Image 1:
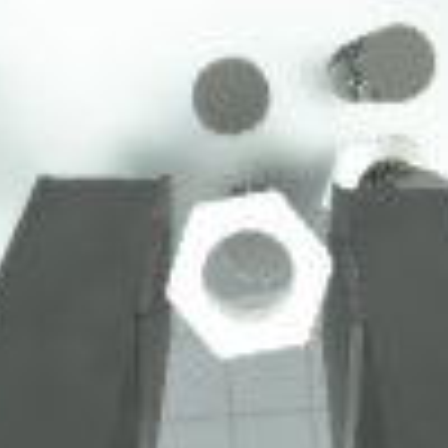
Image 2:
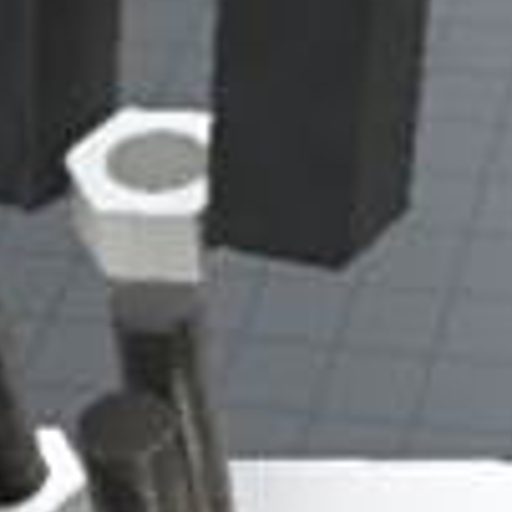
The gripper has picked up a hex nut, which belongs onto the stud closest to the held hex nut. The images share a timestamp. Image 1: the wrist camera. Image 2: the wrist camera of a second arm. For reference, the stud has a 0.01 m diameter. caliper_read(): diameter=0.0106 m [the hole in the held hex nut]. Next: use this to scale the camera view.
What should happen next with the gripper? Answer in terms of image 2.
Swing the hex nut's back end 2° left, pivoting on its leading end. Move the hex nut 2 mm left and 1 mm to the near side. Then push it straight on.
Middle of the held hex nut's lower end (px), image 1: (248, 265)
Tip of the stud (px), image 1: (260, 242)
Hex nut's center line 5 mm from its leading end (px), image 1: (248, 271)
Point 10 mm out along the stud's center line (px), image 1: (264, 253)
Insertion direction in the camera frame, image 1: [-0.02, -0.02, 1.00]
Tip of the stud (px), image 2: (155, 299)
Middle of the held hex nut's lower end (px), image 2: (166, 231)
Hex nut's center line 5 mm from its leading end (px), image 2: (161, 190)
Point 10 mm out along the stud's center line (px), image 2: (141, 220)
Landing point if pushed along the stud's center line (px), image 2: (176, 291)
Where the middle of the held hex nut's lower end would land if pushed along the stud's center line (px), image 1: (246, 256)
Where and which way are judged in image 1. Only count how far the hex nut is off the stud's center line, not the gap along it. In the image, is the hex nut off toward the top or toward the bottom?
Bottom
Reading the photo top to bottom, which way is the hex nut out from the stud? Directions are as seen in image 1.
Toward the bottom
